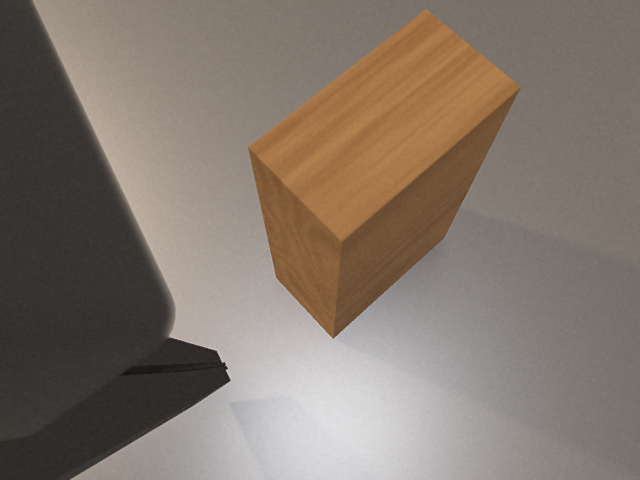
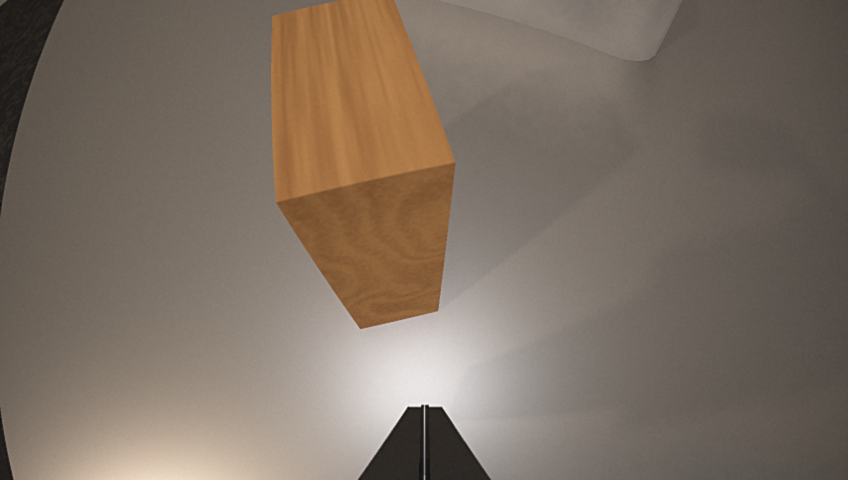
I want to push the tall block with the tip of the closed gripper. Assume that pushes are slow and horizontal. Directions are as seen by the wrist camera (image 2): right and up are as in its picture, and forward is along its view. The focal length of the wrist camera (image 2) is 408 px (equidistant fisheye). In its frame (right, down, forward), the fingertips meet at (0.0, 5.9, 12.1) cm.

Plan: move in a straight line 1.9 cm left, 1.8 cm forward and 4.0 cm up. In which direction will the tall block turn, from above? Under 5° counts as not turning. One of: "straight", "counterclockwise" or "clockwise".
clockwise

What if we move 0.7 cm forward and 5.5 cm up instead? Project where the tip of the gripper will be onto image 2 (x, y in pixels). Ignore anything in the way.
(424, 253)
